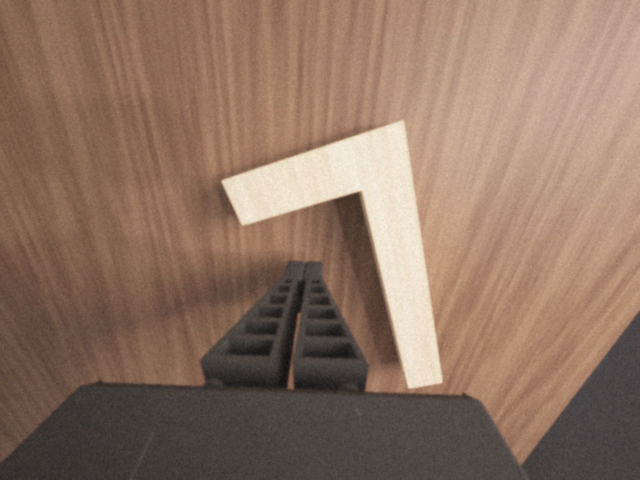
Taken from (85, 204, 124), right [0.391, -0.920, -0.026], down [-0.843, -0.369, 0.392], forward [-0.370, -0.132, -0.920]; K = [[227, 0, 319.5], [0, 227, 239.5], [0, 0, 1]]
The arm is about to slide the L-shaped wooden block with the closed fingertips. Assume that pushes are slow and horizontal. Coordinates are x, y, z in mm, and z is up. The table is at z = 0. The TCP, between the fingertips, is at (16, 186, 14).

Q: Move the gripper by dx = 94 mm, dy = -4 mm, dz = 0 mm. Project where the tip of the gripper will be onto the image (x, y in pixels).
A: (396, 104)

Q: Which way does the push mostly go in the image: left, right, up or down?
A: up

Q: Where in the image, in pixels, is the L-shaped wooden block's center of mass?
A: (375, 255)

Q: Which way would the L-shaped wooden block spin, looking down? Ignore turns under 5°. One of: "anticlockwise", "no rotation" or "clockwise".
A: clockwise

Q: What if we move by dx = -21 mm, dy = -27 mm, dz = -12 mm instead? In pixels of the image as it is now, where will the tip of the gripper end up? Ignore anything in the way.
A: (332, 305)

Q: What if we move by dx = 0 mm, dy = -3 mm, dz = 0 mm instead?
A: (309, 278)

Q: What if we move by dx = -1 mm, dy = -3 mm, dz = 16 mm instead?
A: (307, 297)
